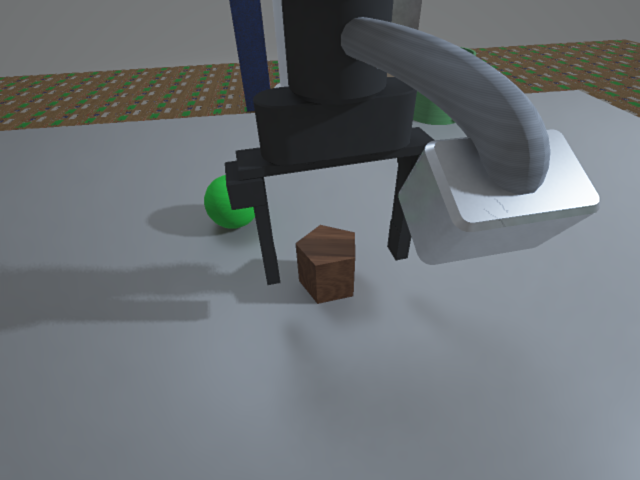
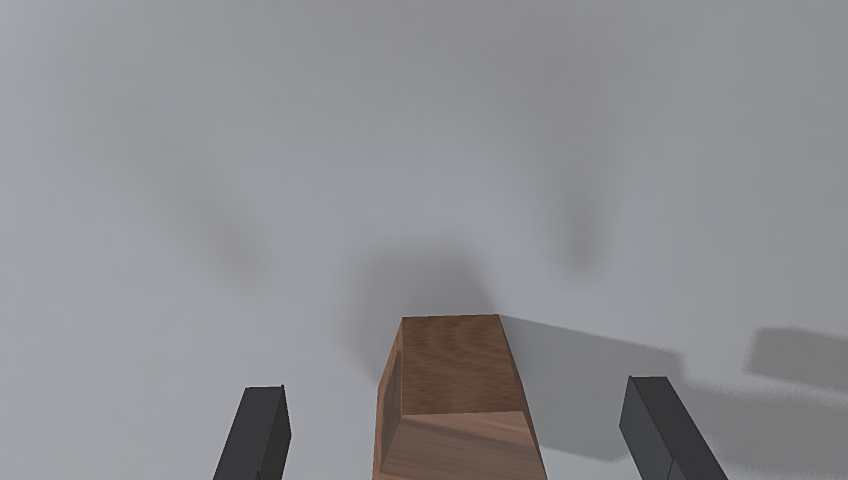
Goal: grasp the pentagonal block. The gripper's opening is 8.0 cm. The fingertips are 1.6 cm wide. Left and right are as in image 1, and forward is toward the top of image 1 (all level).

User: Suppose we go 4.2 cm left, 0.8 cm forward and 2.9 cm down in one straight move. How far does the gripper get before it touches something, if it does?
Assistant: About 2.9 cm
